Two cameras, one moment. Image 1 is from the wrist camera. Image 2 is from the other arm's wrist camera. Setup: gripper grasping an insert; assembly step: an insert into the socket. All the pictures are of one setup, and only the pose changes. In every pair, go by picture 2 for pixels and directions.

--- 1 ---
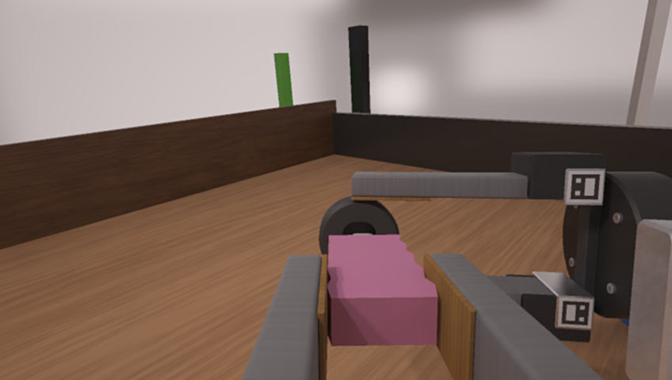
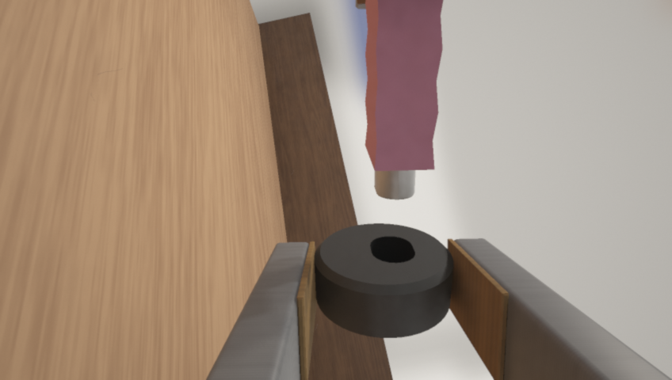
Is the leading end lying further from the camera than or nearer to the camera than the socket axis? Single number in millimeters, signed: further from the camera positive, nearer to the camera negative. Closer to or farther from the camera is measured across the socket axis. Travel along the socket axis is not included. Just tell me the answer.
0.0
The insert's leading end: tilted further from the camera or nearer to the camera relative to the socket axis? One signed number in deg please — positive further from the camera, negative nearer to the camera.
0
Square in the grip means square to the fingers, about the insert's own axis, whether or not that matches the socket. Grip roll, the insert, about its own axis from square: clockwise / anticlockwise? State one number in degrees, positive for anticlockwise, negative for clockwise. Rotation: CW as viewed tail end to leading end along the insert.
0
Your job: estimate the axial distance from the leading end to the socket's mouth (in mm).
19.7

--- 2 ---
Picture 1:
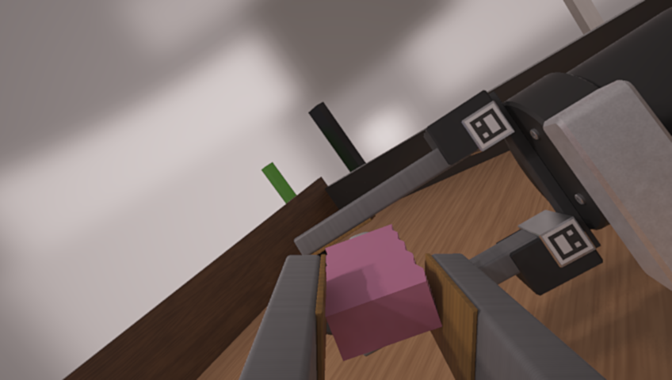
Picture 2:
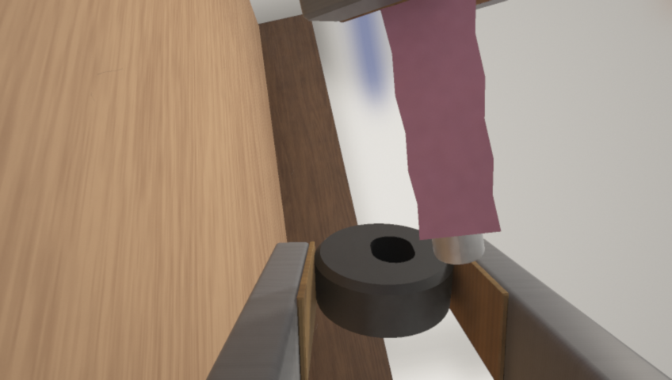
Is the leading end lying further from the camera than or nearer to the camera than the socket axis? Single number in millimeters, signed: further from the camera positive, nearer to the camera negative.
-22.1
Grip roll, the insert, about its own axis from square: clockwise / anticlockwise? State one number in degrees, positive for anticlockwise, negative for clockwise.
20
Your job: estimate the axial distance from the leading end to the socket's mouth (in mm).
13.5
